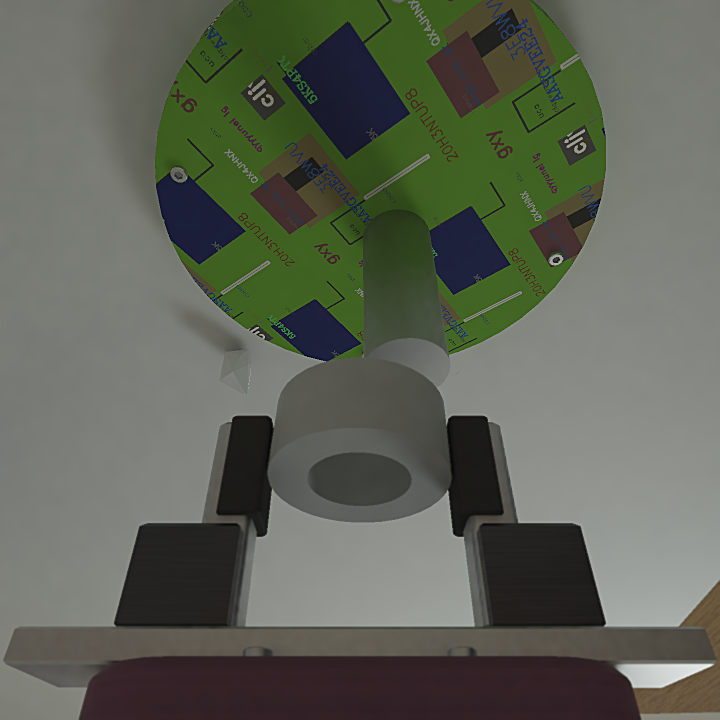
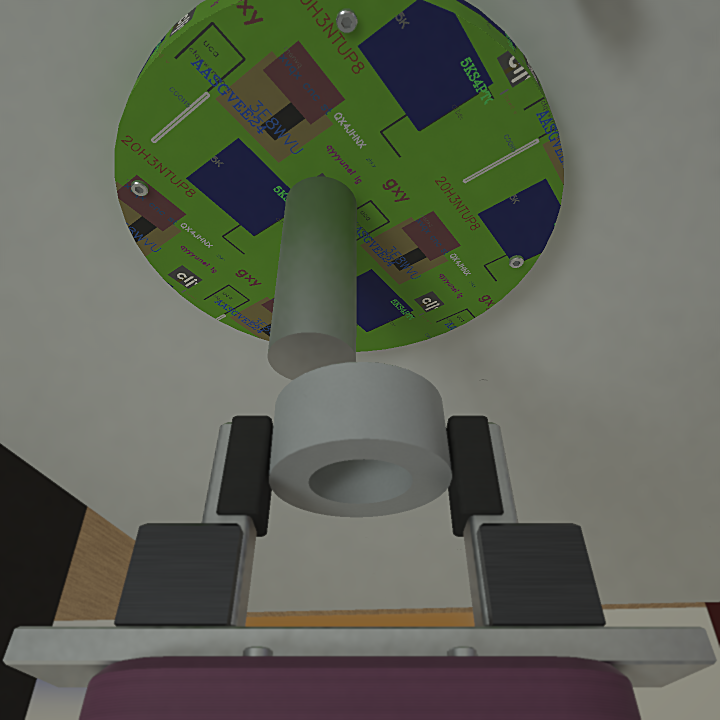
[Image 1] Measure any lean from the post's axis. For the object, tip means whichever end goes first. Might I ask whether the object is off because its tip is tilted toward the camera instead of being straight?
Yes

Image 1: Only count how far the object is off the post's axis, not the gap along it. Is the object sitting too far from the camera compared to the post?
No

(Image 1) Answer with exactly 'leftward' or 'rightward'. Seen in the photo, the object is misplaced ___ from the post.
leftward
